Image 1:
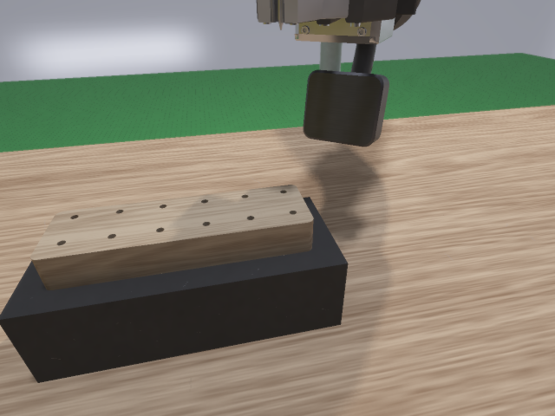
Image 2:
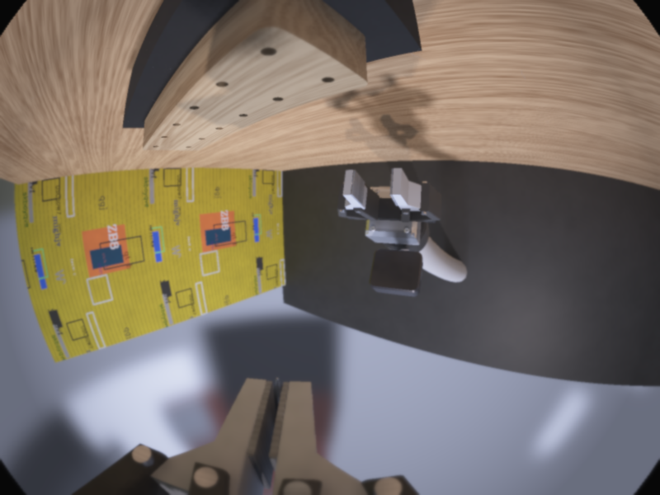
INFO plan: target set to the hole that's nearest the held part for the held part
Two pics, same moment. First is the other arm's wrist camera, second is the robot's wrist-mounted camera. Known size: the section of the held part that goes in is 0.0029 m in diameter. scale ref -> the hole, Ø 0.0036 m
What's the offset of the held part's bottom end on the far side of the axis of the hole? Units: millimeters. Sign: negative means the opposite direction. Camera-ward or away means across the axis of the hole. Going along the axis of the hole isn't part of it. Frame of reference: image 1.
+0.2

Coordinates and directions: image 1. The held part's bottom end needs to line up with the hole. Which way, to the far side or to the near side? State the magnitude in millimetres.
Near side, 0.2 mm

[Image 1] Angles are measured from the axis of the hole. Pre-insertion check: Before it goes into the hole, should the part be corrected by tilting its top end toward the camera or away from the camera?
Its top end should be tilted 4° toward the camera.

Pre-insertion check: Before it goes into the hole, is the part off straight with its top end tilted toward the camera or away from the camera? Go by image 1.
Its top end is tilted 4° away from the camera.

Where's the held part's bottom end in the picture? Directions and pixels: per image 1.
(280, 30)

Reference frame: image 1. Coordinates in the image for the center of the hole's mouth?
(283, 191)

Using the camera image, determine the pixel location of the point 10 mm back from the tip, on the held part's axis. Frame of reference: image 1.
(280, 2)

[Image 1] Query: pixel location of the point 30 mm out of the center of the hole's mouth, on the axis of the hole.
(283, 138)

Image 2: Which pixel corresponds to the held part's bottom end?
(277, 378)

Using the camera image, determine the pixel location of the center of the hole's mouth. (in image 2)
(268, 51)

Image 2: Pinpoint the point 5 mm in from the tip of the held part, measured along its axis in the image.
(278, 391)

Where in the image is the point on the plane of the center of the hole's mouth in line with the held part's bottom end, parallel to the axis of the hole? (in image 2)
(266, 52)

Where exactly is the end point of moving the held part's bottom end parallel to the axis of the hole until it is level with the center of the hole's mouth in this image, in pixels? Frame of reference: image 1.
(282, 191)
